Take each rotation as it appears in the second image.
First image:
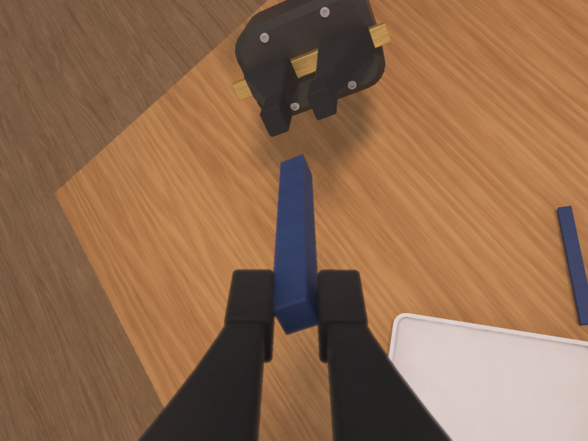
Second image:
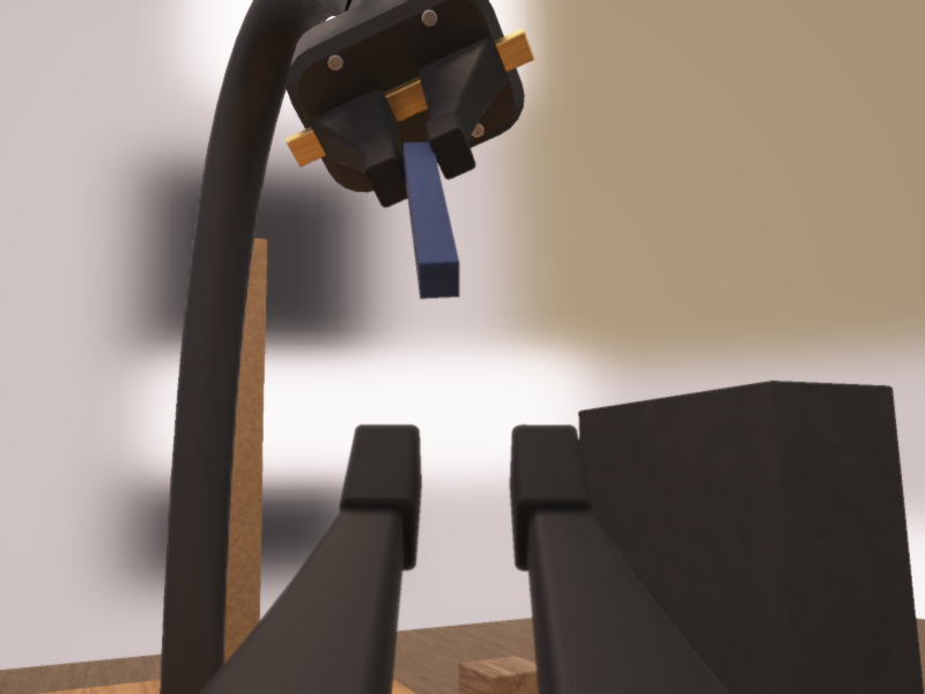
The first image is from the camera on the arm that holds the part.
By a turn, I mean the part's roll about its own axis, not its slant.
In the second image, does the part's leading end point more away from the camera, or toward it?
Toward
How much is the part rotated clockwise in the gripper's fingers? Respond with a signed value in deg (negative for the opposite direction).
23
